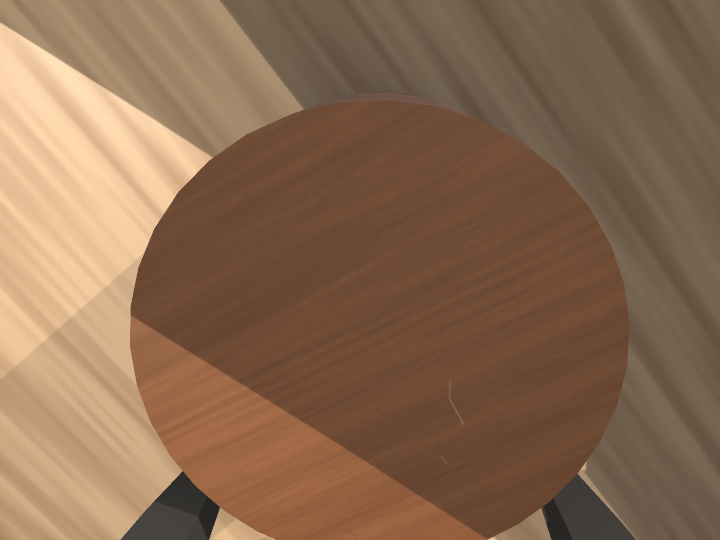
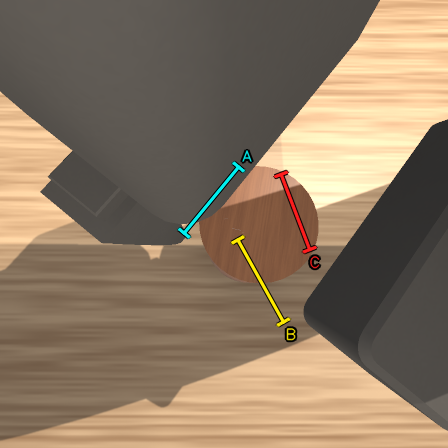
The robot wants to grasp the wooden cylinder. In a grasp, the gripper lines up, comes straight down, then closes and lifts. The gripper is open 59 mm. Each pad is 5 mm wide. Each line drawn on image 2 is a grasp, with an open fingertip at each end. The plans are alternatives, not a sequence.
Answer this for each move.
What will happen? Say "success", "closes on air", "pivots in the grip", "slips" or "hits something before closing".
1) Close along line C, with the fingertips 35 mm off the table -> slips
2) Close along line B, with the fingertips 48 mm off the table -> hits something before closing
